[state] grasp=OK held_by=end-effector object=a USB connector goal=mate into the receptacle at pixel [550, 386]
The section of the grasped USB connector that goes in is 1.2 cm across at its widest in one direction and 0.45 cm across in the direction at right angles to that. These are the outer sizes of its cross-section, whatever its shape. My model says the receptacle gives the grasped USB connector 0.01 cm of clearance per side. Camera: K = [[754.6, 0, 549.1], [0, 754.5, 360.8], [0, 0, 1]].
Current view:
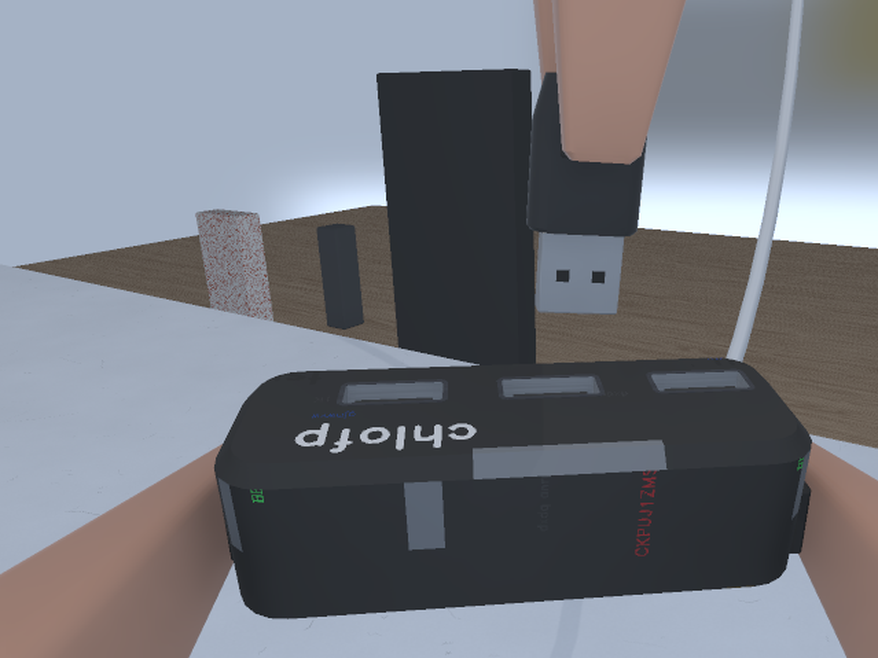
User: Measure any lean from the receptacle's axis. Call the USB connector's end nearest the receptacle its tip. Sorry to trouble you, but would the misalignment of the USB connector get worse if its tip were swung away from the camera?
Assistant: No
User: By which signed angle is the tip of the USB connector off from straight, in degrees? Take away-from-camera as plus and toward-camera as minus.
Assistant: -7°
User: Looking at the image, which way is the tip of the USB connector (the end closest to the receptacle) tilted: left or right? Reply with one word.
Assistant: left
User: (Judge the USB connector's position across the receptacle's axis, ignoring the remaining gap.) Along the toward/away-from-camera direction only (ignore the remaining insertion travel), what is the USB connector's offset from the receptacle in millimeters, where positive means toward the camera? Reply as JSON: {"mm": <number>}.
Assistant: {"mm": -20.5}
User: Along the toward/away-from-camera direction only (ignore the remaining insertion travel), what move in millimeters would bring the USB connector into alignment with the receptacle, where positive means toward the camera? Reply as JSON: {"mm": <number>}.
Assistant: {"mm": 20.5}
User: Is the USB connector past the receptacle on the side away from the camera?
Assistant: Yes
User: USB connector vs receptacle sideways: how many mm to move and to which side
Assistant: 3.1 mm, left
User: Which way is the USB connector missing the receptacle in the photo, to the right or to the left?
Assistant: It's missing it to the right.
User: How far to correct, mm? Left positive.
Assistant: 3.1 mm
